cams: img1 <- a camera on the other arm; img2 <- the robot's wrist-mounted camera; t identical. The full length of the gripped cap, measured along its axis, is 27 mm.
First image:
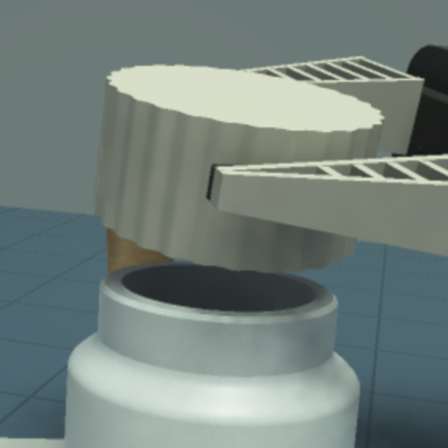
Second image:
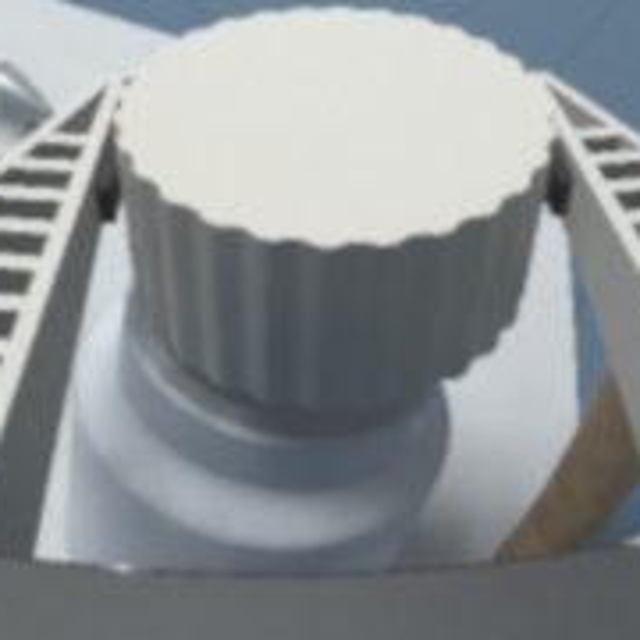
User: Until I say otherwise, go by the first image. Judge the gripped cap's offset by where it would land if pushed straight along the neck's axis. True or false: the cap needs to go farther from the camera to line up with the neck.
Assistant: False
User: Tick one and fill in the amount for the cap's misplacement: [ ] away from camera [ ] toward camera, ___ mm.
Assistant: Away from camera, 3.3 mm
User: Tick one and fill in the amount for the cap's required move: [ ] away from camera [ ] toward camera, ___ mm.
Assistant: Toward camera, 3.3 mm
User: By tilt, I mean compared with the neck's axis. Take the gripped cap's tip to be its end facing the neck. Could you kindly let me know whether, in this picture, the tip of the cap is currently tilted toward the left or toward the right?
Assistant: The tip is tilted toward the left.
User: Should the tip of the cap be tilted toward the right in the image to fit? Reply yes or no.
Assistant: yes
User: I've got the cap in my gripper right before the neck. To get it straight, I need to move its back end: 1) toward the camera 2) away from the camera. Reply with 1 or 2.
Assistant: 2
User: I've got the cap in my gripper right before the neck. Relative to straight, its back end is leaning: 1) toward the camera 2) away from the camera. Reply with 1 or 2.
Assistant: 1
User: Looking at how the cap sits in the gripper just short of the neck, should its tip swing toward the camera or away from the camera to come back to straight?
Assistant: Its tip should swing 10° toward the camera.
